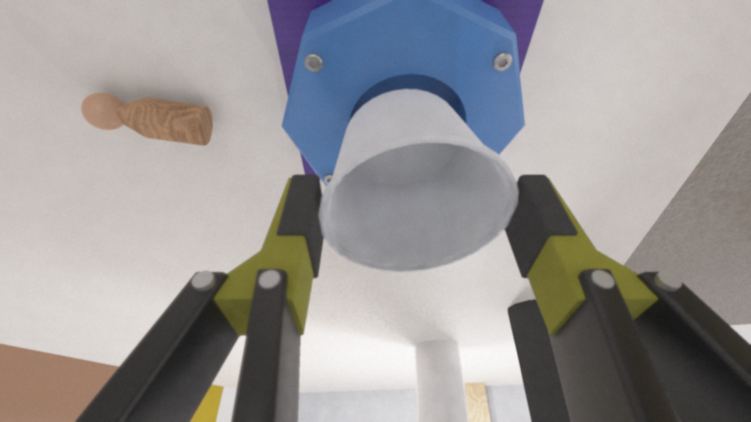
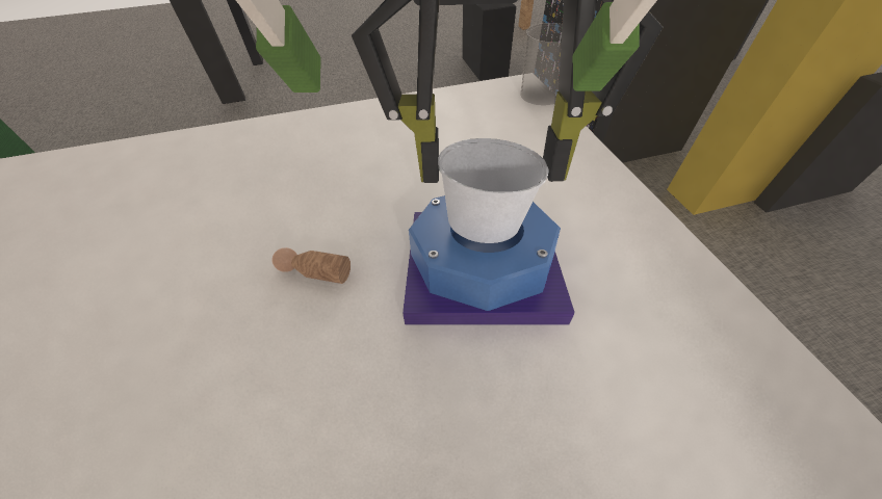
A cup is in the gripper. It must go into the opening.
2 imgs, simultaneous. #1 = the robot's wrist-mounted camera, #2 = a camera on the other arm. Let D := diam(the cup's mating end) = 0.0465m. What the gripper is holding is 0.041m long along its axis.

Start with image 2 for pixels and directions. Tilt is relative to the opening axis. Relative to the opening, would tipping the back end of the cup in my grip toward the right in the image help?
No
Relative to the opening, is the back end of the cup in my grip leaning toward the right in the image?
Yes
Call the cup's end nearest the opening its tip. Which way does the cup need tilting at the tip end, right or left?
Right
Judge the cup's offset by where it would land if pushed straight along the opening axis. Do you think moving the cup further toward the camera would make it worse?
Yes
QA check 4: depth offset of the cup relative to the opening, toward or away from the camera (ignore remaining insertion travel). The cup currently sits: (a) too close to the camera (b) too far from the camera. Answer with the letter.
a
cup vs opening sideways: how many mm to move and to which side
2.2 mm, right
